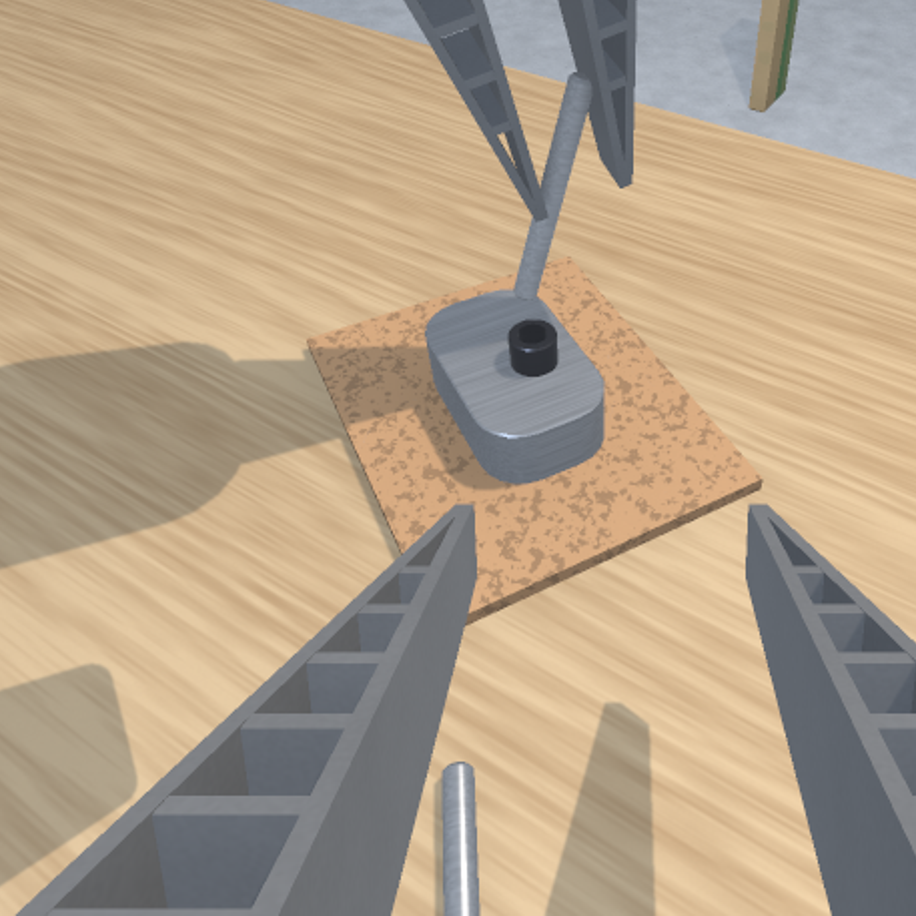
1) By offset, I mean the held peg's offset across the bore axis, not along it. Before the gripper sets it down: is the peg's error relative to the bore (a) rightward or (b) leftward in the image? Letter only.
b
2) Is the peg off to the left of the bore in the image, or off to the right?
It's off to the left.
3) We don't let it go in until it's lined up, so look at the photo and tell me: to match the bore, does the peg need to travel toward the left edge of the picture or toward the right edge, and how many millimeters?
Toward the right edge, 1 mm
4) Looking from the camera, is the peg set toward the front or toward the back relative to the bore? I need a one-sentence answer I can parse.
It is set toward the back.
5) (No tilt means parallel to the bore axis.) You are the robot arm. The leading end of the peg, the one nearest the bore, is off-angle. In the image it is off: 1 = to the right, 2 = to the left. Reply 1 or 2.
2
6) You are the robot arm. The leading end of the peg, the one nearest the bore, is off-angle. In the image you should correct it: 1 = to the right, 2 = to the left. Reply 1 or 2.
1
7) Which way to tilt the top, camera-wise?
Toward the camera.
